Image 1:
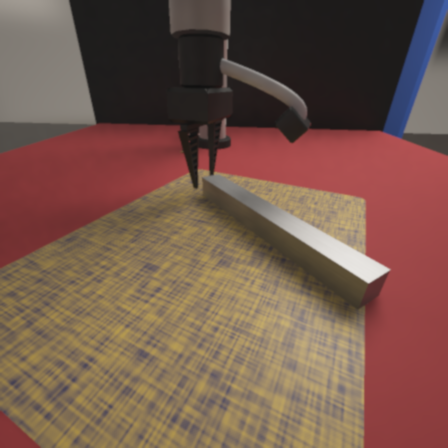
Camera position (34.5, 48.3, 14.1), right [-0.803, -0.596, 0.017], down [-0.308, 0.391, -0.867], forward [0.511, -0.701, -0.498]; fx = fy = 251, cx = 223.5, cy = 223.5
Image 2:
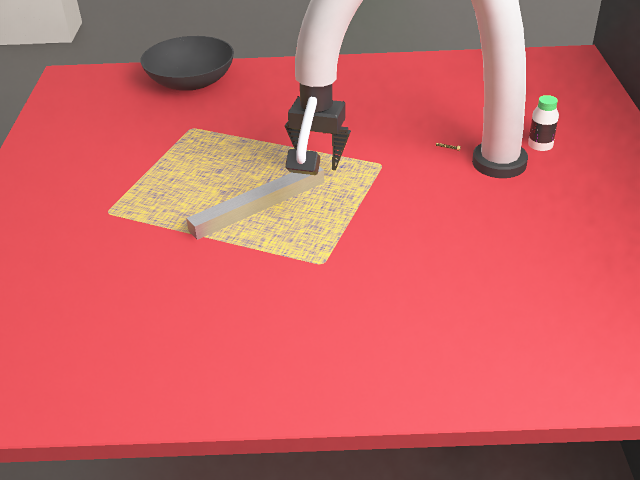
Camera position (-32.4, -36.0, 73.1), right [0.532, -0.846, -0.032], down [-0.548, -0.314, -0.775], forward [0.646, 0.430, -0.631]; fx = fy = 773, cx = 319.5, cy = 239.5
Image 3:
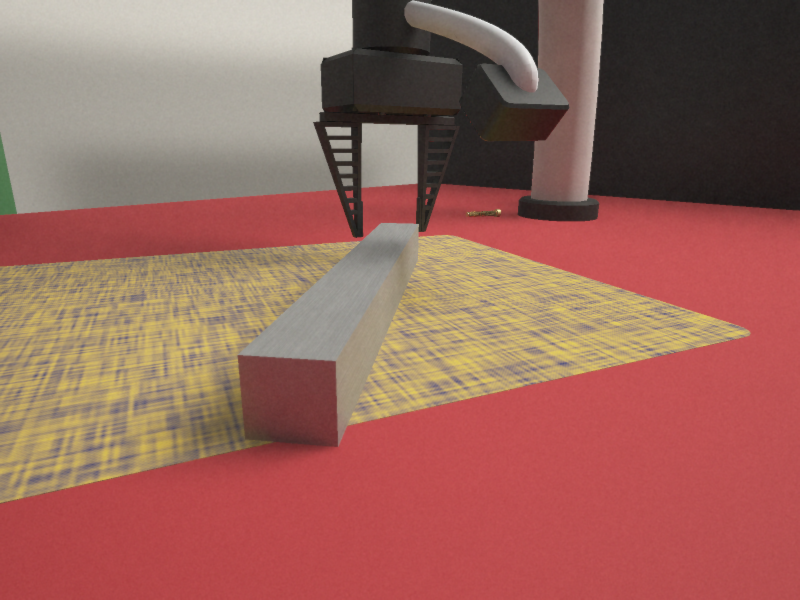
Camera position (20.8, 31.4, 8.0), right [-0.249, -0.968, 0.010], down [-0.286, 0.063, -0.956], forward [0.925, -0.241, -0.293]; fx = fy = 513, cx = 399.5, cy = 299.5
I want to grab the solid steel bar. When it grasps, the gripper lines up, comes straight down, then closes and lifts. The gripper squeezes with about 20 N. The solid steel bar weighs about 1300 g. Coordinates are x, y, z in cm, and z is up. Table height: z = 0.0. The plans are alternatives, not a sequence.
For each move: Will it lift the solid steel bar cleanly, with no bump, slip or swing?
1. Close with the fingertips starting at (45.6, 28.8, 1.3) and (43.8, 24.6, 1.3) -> Yes.
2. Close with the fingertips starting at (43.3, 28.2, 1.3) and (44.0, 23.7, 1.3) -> No.
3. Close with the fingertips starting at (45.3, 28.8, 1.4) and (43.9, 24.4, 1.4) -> Yes.
